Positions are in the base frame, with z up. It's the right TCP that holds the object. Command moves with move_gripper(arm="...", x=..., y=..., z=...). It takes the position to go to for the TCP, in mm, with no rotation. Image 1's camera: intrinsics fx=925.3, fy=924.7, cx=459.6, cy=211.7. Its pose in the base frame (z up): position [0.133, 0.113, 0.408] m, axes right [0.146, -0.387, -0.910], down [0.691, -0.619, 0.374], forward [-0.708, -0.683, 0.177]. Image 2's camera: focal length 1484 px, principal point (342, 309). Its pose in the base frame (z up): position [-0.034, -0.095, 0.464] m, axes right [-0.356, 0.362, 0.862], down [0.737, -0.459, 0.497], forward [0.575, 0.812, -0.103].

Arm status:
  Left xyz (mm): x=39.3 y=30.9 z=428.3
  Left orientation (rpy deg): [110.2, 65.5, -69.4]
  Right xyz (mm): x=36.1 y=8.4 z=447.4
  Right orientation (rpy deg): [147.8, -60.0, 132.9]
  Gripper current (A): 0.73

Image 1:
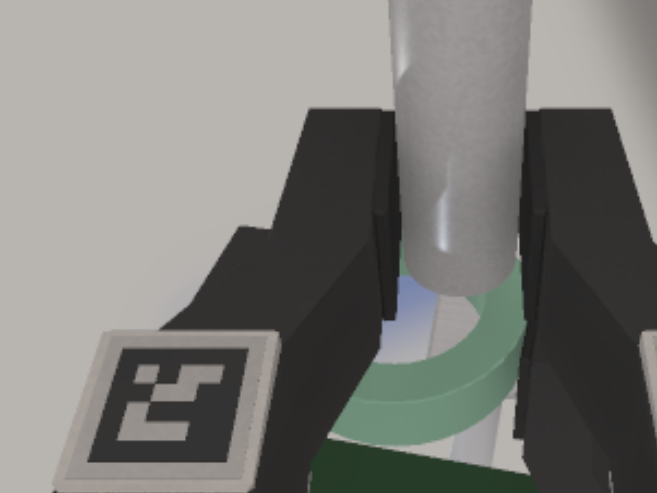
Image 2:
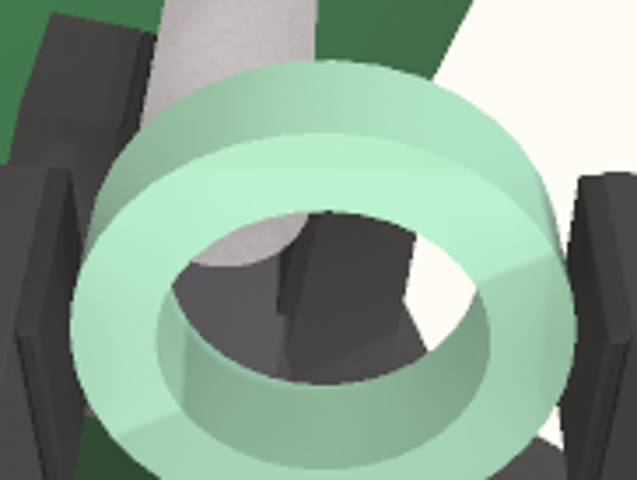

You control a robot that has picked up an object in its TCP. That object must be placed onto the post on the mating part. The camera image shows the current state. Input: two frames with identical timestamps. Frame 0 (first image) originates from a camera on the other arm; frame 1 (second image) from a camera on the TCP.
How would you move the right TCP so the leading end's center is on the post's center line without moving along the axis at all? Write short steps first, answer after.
Now at x=36.1 y=8.4 z=447.4
Move by x=2.0 y=-3.7 z=-8.6
x: 36.1 + 2.0 = 38.1
y: 8.4 - 3.7 = 4.7
z: 447.4 - 8.6 = 438.8
=> move_gripper(arm="right", x=38.1, y=4.7, z=438.8)

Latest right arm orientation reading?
[147.8, -60.0, 132.9]

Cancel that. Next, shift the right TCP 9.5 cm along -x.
move_gripper(arm="right", x=-58.9, y=8.4, z=447.4)
